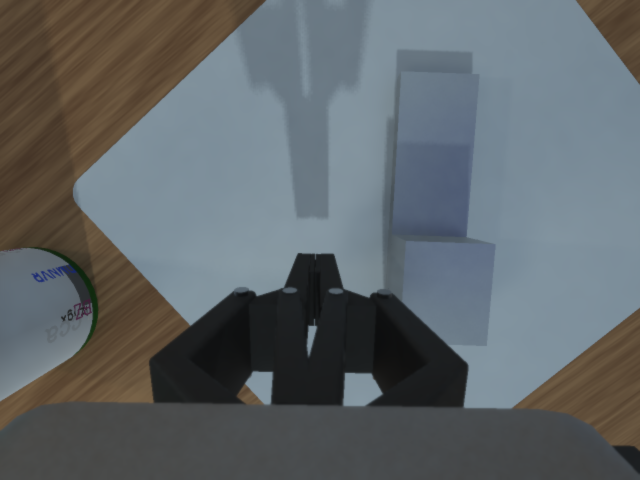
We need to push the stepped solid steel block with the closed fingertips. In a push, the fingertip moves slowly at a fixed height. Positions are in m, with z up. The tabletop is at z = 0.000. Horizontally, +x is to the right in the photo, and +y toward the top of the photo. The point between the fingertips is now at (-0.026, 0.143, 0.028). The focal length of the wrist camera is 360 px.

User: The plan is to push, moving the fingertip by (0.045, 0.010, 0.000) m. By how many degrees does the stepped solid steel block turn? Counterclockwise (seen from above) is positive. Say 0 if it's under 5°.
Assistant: 0
